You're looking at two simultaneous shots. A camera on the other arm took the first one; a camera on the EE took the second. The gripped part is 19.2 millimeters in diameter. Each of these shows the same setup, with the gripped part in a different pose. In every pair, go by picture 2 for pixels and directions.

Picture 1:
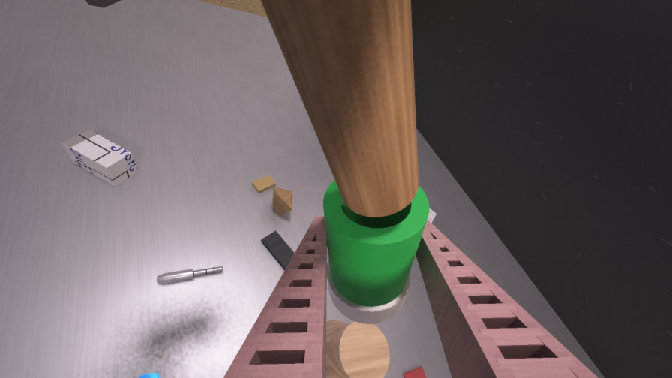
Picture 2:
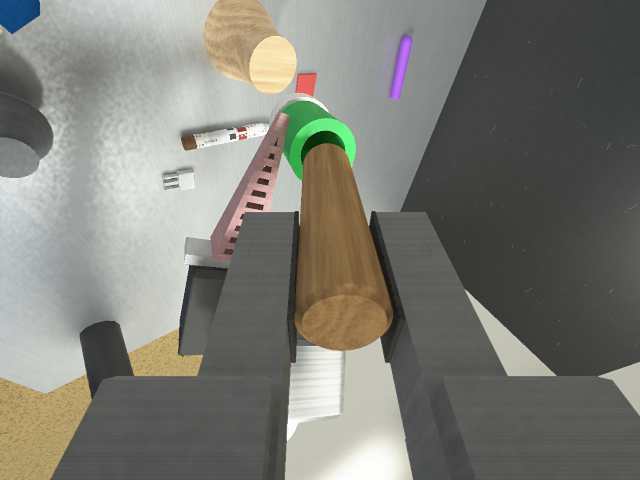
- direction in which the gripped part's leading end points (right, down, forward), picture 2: [0.00, -0.59, 0.81]

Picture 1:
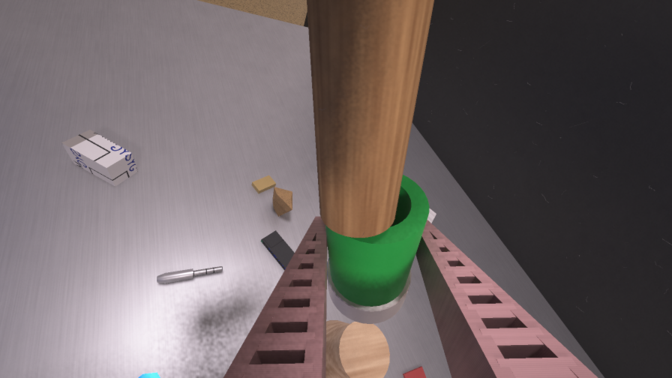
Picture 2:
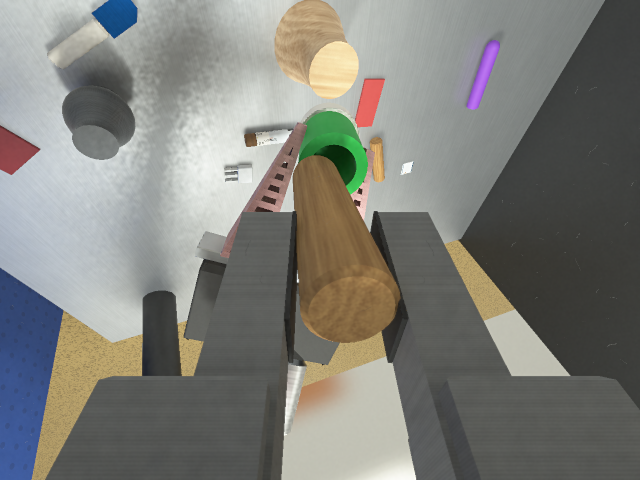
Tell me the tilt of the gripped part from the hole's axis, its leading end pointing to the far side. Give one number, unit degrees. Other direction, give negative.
5
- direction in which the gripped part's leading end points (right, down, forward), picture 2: [-0.07, -0.50, 0.86]

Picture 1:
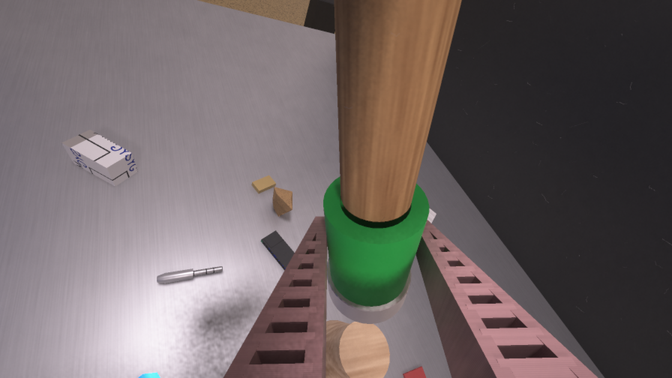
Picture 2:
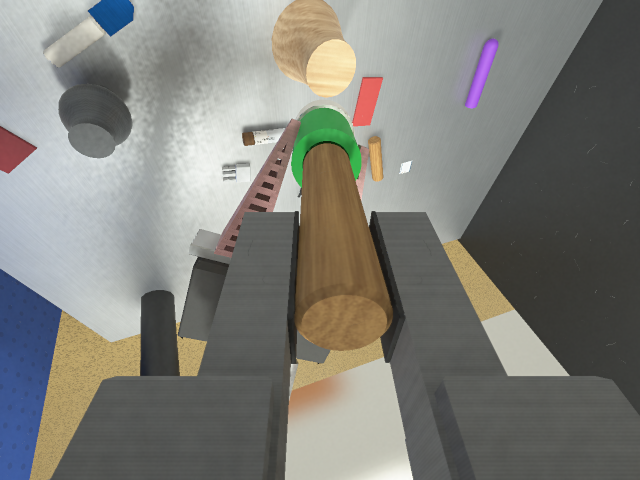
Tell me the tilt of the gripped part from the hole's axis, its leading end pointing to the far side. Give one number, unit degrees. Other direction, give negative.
0
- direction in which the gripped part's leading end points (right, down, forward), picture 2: [0.00, -0.59, 0.81]
